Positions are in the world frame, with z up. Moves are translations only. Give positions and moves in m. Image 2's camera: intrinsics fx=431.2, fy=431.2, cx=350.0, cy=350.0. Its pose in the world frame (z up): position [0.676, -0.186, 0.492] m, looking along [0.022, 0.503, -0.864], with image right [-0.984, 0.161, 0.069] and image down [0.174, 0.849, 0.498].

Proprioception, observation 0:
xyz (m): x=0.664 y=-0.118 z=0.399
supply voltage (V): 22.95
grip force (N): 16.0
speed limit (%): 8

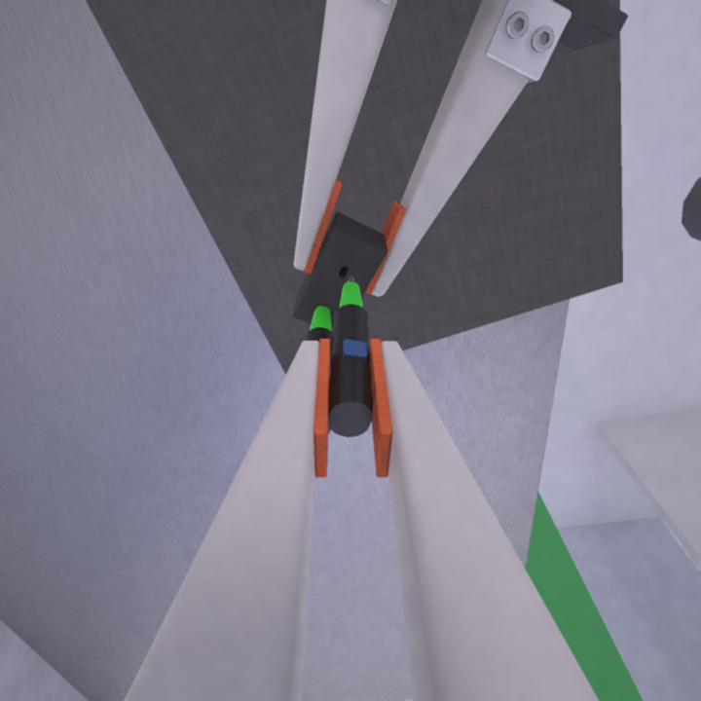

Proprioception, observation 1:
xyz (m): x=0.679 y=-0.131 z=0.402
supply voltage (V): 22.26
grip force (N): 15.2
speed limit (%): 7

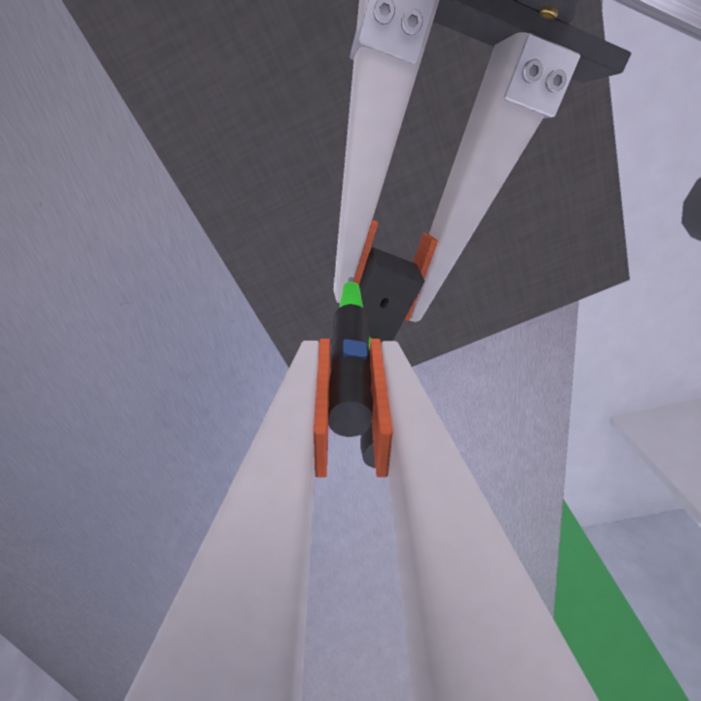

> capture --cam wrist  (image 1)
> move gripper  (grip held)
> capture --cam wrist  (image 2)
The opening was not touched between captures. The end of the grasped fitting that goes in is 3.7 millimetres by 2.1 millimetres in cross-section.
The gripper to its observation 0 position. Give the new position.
x=0.664 y=-0.118 z=0.399

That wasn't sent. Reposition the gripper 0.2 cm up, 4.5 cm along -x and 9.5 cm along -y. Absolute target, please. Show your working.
Now at x=0.679 y=-0.131 z=0.402
Move by x=-0.045 y=-0.095 z=0.002
x: 0.679 - 0.045 = 0.634
y: -0.131 - 0.095 = -0.226
z: 0.402 + 0.002 = 0.404
So: x=0.634 y=-0.226 z=0.404
